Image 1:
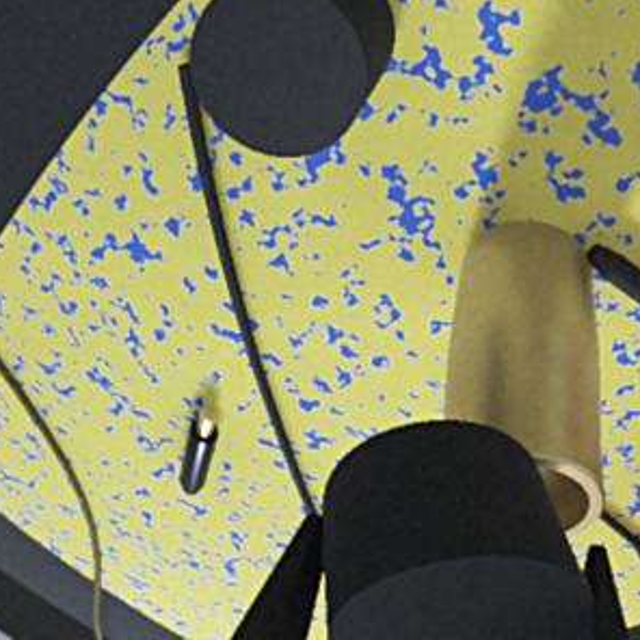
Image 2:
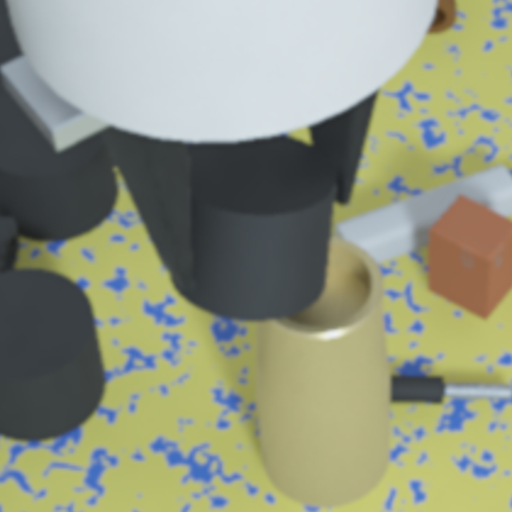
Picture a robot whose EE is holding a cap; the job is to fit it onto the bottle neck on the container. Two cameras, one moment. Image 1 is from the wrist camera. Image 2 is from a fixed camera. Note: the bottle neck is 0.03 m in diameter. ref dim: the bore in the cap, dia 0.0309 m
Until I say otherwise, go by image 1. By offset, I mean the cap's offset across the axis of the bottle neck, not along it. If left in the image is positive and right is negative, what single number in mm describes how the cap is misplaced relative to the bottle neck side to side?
+14.2 mm
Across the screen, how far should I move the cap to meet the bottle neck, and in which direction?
14.2 mm to the right
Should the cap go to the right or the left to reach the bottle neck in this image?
The right
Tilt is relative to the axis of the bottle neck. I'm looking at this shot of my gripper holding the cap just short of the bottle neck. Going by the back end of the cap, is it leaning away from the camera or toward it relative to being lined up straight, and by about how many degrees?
Toward the camera, 11.0°
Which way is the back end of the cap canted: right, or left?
It's canted right.
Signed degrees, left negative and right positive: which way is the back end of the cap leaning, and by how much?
+14.1°
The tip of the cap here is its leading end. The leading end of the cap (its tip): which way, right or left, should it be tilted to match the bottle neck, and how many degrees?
Right, 14.1°
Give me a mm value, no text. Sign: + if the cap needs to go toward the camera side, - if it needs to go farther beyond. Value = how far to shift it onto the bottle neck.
-7.1
